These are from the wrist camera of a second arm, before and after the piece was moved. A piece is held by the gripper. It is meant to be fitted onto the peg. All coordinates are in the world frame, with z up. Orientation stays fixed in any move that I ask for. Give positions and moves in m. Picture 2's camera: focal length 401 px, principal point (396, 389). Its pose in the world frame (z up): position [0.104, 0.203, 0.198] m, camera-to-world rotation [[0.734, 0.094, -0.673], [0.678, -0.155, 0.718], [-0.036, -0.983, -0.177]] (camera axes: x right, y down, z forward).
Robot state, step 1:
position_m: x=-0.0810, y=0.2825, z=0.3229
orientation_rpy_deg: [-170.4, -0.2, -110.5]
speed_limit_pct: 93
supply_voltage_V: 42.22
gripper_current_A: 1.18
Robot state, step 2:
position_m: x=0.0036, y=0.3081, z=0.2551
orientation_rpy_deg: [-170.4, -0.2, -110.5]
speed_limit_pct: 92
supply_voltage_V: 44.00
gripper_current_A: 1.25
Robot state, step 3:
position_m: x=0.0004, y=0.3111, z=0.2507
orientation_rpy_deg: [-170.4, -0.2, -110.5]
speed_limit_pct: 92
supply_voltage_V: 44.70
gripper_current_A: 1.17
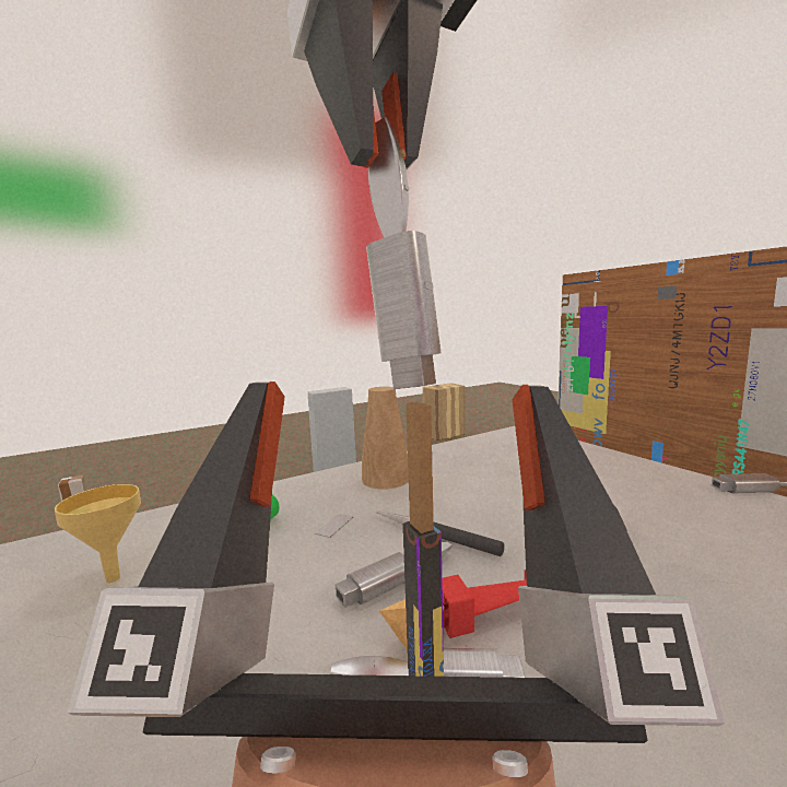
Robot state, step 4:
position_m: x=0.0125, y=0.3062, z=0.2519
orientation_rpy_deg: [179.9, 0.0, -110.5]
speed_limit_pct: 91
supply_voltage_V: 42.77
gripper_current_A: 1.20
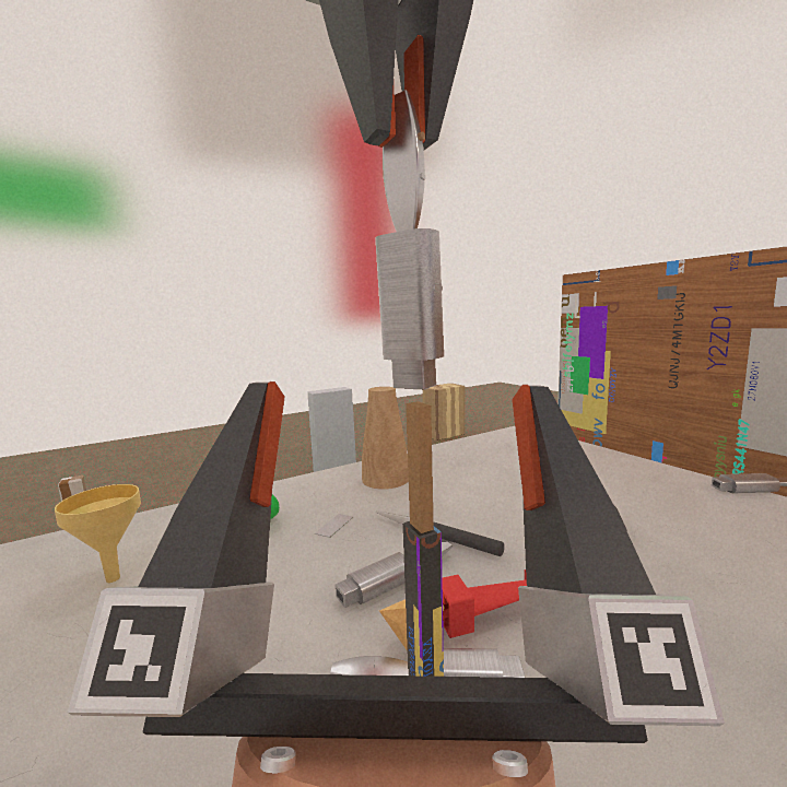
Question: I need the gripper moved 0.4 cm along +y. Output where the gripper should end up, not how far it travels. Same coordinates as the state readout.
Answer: x=0.0125, y=0.3102, z=0.2519

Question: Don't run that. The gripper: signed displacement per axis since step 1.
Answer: x=0.0935, y=0.0237, z=-0.0710
